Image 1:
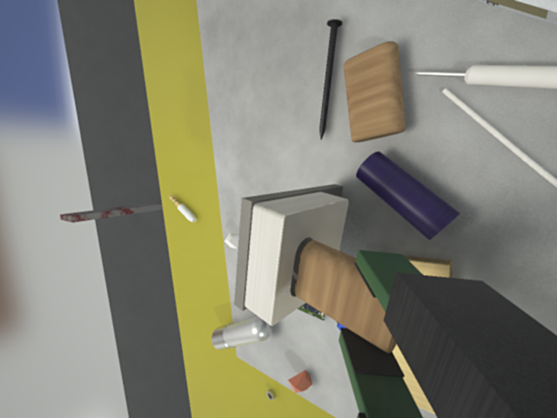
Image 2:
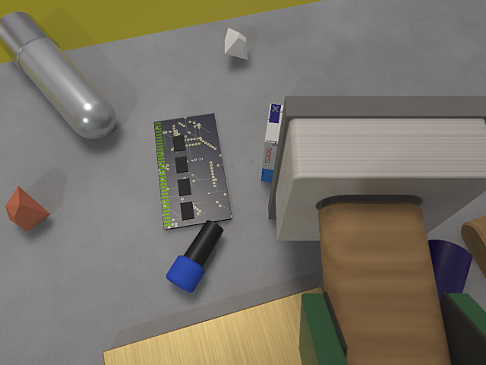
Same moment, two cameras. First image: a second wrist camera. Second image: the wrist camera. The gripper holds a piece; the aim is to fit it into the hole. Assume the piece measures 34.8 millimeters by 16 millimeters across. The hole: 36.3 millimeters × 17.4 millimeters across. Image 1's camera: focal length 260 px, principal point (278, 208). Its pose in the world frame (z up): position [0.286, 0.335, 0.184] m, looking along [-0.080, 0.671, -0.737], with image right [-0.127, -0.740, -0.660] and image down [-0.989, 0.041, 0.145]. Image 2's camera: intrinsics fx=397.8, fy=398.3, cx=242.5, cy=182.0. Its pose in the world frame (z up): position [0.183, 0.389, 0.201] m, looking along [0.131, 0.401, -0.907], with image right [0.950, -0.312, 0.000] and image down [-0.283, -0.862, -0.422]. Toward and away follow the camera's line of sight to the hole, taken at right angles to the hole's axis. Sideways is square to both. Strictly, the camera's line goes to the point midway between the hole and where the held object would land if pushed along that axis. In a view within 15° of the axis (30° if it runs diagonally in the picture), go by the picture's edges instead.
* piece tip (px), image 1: (305, 268)
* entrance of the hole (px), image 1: (302, 267)
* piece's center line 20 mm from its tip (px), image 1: (336, 284)
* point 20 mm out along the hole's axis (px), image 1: (333, 283)
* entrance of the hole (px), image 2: (368, 204)
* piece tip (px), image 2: (368, 209)
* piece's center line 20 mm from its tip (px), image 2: (376, 267)
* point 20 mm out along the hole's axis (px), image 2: (376, 262)
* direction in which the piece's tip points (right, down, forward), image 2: [0.01, -0.91, 0.42]
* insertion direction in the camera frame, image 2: [0.00, -0.91, 0.42]
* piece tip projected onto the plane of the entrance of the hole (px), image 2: (368, 205)
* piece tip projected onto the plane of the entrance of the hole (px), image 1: (302, 267)
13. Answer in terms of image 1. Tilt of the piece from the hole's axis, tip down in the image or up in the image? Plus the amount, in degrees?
0°
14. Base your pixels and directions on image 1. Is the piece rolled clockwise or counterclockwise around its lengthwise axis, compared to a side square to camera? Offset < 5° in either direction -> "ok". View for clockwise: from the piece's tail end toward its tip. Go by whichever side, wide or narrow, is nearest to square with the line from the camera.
counterclockwise
